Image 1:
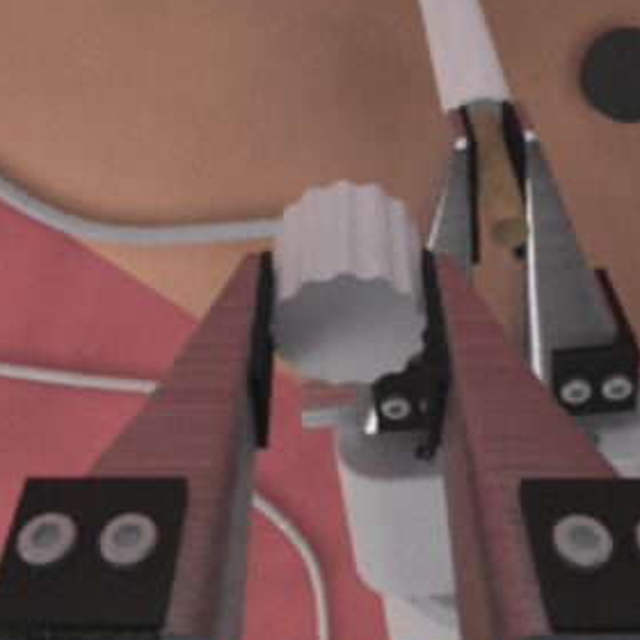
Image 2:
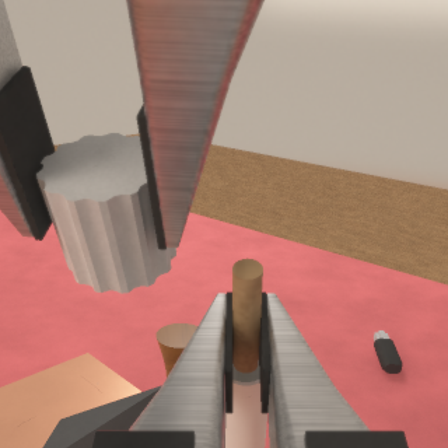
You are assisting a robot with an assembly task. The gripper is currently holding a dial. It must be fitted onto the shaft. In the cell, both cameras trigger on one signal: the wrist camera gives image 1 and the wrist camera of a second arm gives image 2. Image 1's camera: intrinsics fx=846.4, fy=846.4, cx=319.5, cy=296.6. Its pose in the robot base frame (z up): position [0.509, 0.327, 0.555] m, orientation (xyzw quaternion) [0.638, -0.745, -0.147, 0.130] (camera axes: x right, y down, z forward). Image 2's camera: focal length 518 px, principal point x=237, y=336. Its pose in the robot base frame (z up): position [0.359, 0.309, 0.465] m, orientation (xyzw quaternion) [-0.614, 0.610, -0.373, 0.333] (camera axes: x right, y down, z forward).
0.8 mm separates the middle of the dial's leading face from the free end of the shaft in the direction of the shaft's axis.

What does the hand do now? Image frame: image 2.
Move the dial 26 mm to the right and 7 mm nearer to the camera. Then slide it straight on.
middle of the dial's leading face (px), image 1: x=346, y=238
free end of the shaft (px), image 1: x=510, y=233
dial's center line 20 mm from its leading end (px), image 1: x=348, y=324
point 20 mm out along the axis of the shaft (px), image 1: x=533, y=317
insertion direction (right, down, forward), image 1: [0.00, -0.68, 0.74]
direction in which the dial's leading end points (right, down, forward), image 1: [0.01, -0.68, 0.74]
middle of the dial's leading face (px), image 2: x=122, y=255
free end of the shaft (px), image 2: x=247, y=268
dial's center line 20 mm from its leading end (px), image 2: x=103, y=173
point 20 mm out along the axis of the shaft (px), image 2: x=249, y=187
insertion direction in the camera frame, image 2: [0.00, 0.64, 0.76]
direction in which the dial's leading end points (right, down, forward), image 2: [0.01, 0.65, 0.76]
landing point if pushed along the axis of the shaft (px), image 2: x=123, y=258
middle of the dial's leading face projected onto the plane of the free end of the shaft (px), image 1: x=346, y=235
